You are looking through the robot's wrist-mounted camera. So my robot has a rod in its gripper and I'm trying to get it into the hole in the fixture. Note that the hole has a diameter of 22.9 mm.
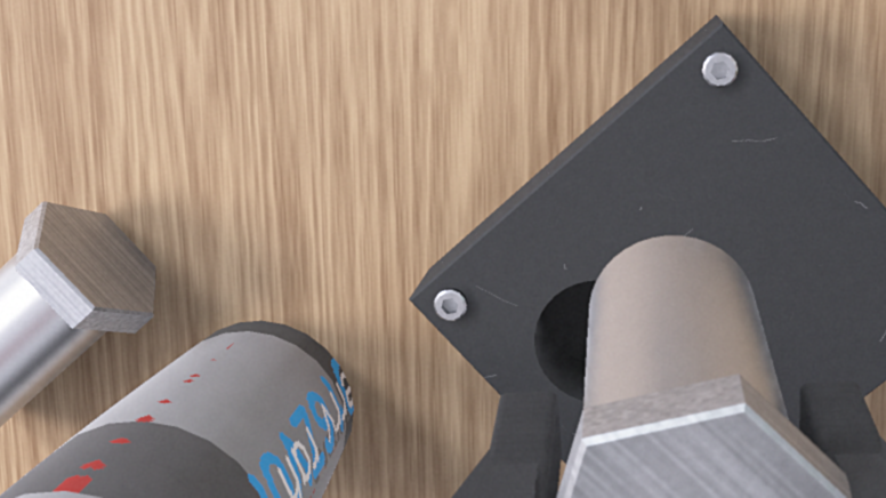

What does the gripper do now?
Swing the rod's back end 2° left and 6° toward the camera, pivoting on its tip. Move the rod 10.7 mm left and 22.4 mm away from the camera. Then slide it straight in.
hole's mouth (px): (598, 342)
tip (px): (672, 312)
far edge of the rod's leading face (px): (666, 385)
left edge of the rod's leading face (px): (589, 308)
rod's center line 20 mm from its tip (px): (680, 390)
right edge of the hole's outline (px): (663, 346)
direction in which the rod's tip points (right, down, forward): [0.04, -0.31, 0.95]
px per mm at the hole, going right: 5.7
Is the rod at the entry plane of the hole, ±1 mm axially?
no
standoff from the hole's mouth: 46.0 mm
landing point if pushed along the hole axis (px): (667, 223)
